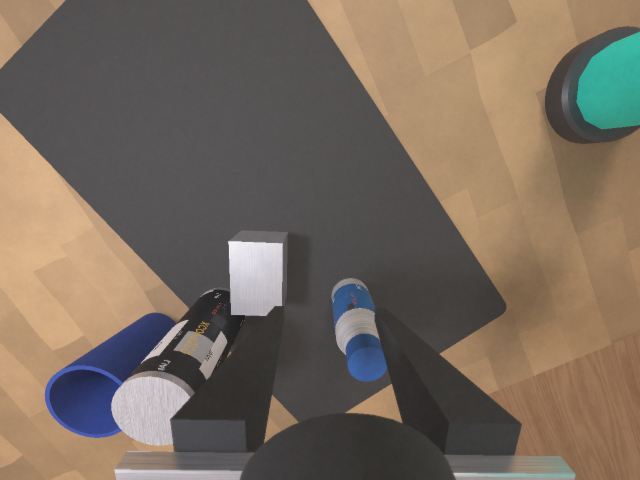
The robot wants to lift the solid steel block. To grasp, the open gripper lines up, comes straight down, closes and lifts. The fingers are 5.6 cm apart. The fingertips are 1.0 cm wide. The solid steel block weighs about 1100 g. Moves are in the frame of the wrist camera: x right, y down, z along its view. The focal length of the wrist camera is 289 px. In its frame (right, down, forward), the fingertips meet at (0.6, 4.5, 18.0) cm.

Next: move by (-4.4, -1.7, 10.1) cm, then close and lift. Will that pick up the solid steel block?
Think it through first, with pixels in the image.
Open fingertips: (251, 268) and (309, 269)
Their height above the table: 2.1 cm
Way in: a finger hits the solid steel block at (246, 280).
Answer: No.

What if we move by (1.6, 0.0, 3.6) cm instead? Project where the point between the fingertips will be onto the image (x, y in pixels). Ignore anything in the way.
(350, 300)

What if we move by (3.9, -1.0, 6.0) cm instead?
(374, 282)

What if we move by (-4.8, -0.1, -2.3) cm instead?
(241, 322)

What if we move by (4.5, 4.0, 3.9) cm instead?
(388, 352)

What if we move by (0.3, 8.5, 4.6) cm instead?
(332, 407)

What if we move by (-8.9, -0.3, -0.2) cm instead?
(185, 308)

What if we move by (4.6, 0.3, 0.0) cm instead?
(404, 317)

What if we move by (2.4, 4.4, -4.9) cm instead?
(386, 437)
